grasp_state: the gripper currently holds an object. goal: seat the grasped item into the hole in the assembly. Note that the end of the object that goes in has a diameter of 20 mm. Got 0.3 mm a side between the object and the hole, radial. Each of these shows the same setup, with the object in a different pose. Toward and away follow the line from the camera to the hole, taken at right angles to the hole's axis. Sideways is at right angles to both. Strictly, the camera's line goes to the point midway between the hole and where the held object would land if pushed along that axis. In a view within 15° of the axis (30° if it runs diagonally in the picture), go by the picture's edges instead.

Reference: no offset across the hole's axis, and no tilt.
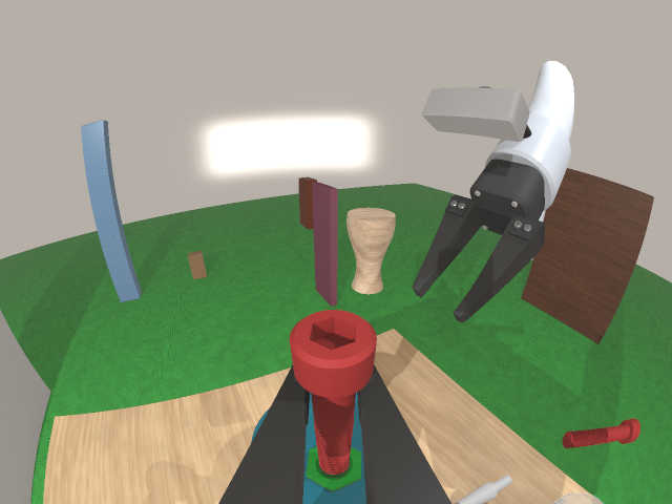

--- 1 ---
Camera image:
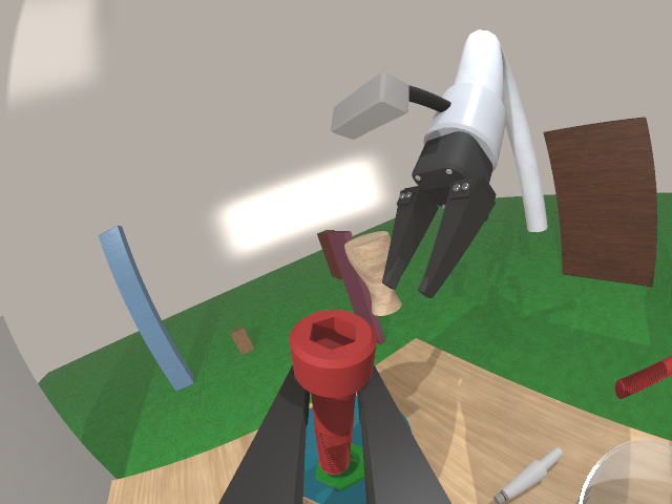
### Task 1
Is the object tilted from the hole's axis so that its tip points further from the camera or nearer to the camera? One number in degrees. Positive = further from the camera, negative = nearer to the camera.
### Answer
18
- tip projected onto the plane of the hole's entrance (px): [336, 465]
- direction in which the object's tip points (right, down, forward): [0.00, 0.91, 0.41]

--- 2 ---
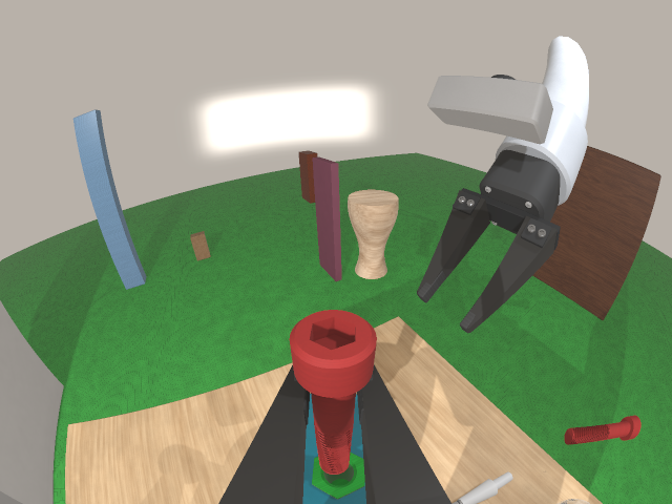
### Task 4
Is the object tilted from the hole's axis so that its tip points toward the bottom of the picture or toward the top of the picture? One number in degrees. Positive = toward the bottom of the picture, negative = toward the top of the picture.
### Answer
6
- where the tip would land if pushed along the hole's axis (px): [334, 466]
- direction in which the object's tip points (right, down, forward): [0.00, 0.91, 0.41]
